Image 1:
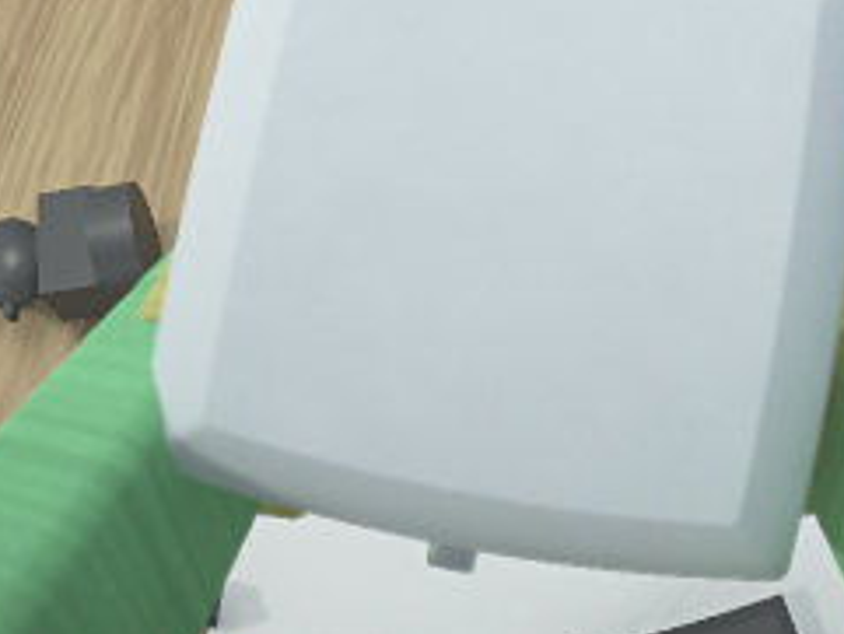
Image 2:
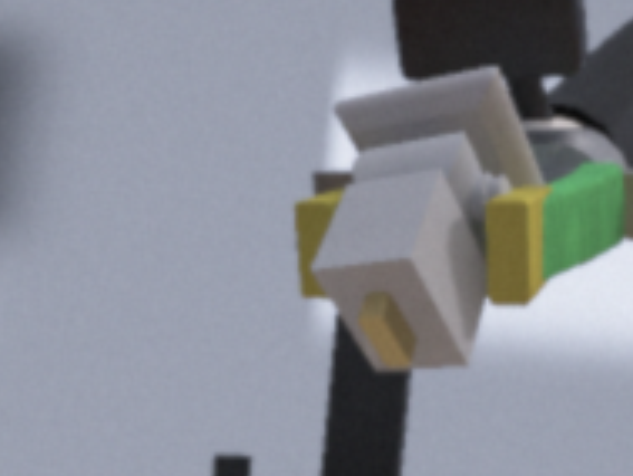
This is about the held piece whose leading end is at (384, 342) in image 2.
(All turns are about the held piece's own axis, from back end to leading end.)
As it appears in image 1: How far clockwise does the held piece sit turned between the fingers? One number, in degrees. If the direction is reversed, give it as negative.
10
